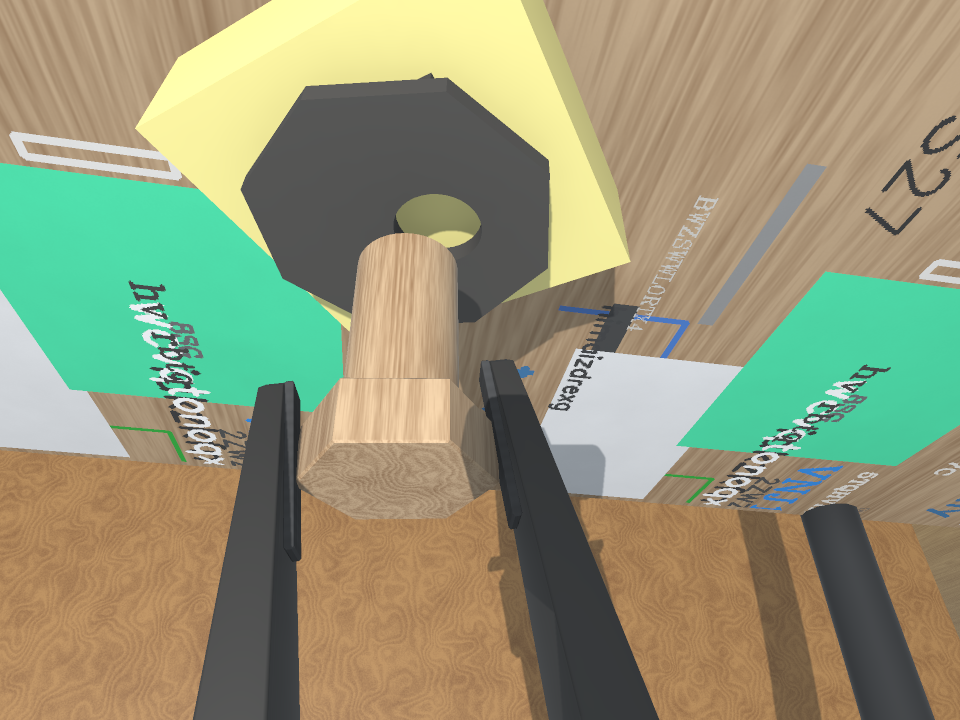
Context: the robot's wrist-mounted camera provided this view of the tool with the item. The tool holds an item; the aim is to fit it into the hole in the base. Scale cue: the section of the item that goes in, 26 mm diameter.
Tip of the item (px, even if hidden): (408, 265)
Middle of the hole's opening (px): (437, 230)
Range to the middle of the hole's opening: 18.6 cm
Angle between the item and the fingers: 8.2°
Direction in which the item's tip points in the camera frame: [-0.03, -0.80, 0.59]
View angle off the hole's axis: 41.8°
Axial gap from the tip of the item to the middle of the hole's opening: 22 mm
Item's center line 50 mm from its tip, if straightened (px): (388, 429)
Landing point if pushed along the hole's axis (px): (415, 209)
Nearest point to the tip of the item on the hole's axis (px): (433, 284)

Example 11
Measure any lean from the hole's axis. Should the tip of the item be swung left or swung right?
It should be swung right.

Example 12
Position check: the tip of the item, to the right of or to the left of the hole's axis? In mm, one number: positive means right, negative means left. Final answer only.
-7

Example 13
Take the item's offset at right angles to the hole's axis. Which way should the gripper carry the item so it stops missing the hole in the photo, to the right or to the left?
It should carry it to the right.

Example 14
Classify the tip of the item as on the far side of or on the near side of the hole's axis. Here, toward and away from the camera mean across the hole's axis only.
Near side

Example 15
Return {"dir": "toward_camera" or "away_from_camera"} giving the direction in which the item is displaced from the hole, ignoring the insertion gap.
{"dir": "toward_camera"}
